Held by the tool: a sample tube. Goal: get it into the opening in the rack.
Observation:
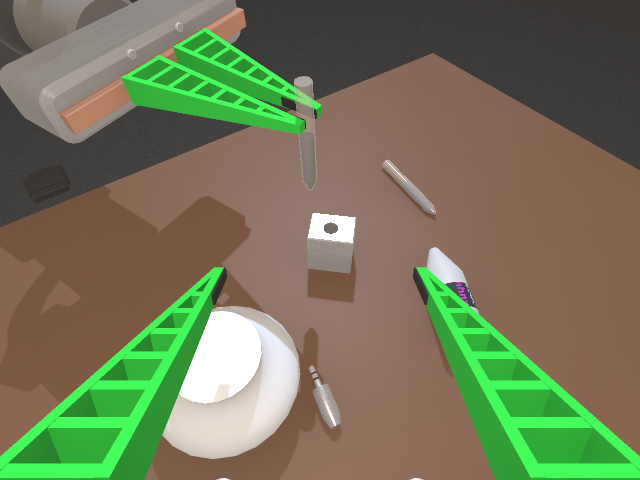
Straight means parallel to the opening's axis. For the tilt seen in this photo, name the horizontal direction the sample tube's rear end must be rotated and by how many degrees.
Right, 2°

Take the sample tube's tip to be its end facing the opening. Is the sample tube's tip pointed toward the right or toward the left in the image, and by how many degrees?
Toward the right, 2°

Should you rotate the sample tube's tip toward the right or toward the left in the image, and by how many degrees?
Toward the left, 2°

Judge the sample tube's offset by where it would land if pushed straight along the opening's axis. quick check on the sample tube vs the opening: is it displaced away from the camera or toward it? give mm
toward the camera, 3 mm

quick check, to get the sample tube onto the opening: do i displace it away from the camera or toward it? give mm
away from the camera, 3 mm

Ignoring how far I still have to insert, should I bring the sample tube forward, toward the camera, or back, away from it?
I should bring it back.

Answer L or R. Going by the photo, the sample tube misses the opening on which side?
L
